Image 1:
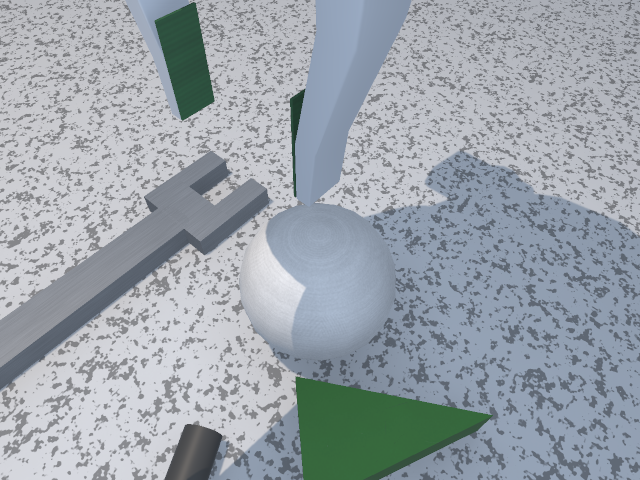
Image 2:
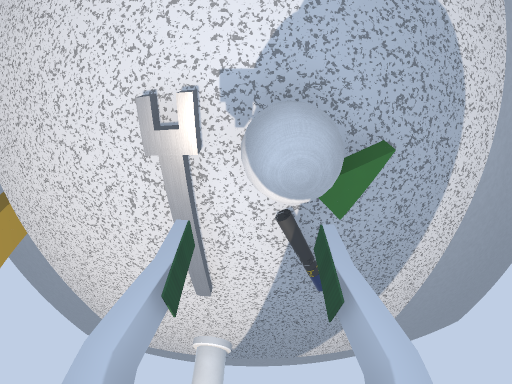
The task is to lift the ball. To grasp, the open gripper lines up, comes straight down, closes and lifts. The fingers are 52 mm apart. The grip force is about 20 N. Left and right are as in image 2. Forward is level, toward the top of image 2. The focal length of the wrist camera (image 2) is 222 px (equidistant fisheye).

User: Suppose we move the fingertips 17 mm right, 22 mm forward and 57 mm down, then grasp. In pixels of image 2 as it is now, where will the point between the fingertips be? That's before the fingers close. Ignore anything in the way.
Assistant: (286, 138)

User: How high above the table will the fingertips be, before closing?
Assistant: 46 mm

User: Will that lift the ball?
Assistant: No.

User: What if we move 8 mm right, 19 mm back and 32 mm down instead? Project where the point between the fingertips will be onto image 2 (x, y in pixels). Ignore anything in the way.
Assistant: (269, 221)

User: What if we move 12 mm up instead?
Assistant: (254, 259)

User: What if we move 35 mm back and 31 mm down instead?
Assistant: (255, 242)

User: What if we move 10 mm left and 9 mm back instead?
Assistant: (231, 250)
